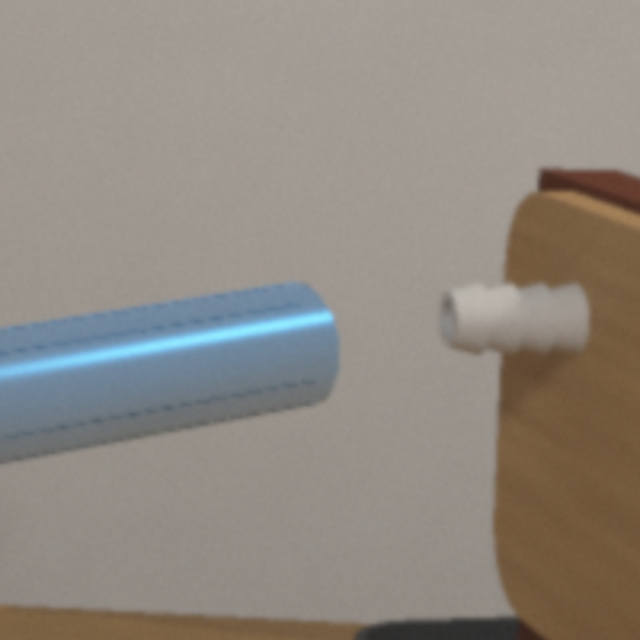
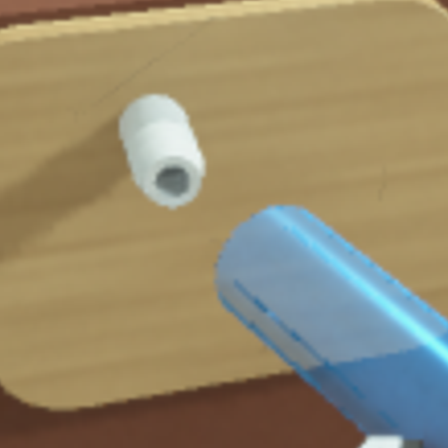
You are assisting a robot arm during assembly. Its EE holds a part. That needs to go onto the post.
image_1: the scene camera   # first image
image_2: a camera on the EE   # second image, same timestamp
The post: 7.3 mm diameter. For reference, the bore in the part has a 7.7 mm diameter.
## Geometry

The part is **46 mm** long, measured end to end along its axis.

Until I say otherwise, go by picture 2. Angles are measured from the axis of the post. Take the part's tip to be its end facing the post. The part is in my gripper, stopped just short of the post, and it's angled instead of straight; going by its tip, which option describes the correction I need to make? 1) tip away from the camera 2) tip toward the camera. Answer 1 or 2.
1
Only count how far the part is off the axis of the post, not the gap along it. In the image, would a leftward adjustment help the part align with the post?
Yes
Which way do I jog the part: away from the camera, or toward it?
toward
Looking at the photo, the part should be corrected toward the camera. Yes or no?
Yes
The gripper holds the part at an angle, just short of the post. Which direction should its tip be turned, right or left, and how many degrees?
Right, 19 degrees
